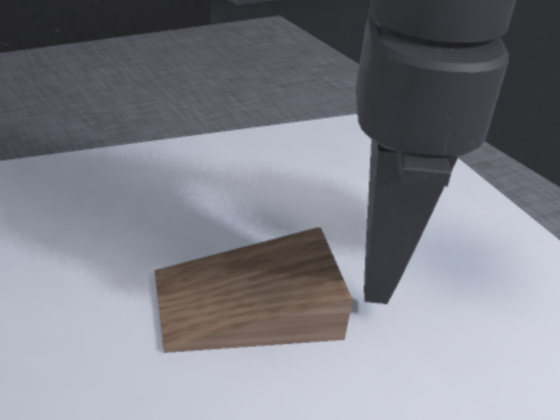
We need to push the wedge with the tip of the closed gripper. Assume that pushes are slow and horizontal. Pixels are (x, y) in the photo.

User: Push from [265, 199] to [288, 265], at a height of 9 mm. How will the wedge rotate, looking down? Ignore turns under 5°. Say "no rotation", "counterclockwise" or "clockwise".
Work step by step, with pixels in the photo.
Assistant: In the photo, it goes mostly down.
The center of mass is at [268, 291].
The push's line passes right of the center of mass.
Pushing down, right of the center of mass, turns it clockwise.
Answer: clockwise
